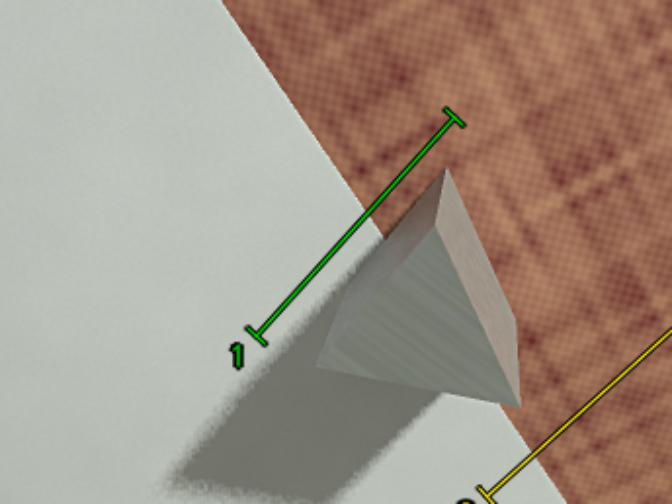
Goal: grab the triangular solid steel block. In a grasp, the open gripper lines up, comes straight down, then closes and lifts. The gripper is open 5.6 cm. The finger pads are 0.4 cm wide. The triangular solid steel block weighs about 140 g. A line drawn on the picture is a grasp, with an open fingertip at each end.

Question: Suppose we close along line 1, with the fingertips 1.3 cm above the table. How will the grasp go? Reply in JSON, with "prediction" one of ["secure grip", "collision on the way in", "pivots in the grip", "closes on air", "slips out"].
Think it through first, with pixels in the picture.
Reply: Open fingertips: (256, 336) and (454, 117)
Way in: clear.
Between the pads: nothing. They close 0.4 cm to the side of it.
Answer: {"prediction": "closes on air"}
